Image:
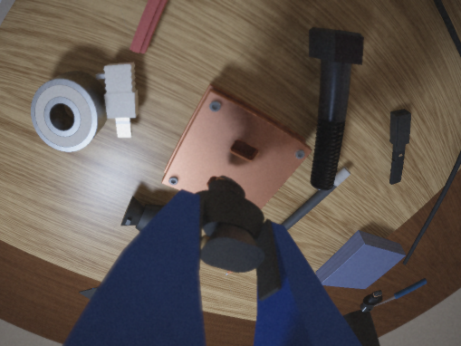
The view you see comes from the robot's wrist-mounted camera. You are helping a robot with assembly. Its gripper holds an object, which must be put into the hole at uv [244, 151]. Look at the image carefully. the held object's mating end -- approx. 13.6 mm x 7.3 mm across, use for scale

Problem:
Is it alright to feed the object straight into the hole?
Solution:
Not yet. Swing the object's back end 3° further from the camera, pivoting on its leading end. Twist it 3° clockwise, as seen from its back end. Move the object 12 mm to the right and 11 mm nearer to the camera. Then push it straight in.
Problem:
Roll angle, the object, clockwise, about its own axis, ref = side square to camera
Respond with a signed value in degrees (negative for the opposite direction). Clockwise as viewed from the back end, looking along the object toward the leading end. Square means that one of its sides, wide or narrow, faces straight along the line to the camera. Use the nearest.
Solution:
32
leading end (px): (226, 179)
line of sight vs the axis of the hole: 30°
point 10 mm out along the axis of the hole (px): (247, 160)
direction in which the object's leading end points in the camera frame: [-0.01, -0.67, 0.75]
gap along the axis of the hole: 7 mm
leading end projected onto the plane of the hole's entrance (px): (225, 171)
